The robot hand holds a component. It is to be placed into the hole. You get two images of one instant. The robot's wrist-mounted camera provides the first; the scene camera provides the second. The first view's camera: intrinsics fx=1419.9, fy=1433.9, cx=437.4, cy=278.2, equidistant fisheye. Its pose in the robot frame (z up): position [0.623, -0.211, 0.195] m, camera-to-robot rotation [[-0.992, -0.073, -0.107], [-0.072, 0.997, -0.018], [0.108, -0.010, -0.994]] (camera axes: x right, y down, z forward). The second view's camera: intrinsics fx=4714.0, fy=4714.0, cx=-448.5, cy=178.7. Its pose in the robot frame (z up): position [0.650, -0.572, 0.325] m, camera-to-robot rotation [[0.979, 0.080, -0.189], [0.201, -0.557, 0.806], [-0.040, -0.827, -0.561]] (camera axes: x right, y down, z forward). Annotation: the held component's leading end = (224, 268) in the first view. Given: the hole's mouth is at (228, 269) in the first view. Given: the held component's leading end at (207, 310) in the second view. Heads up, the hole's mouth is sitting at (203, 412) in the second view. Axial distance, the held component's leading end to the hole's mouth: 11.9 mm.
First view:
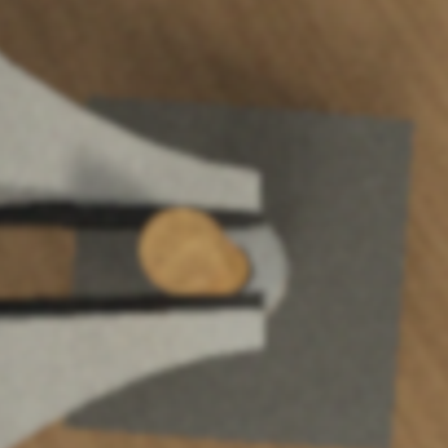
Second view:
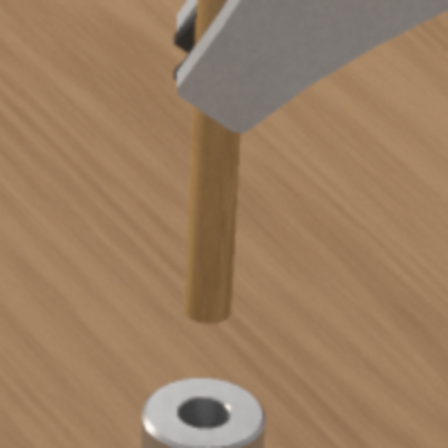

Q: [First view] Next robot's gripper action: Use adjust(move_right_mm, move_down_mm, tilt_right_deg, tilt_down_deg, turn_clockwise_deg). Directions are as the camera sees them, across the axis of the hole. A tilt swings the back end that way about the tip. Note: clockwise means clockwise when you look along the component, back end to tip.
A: adjust(-0.1, 0.0, 0, 0, 0)
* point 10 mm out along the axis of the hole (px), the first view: (224, 268)
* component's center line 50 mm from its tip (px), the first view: (186, 252)
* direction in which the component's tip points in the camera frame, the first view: [-0.11, 0.01, 0.99]
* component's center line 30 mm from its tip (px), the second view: (220, 38)
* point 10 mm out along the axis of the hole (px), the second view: (207, 326)
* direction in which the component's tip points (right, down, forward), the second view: [0.04, 0.83, 0.56]
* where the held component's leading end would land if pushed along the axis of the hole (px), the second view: (203, 412)
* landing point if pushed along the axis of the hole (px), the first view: (229, 270)

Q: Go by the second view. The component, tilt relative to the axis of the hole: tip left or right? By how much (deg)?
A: 0°
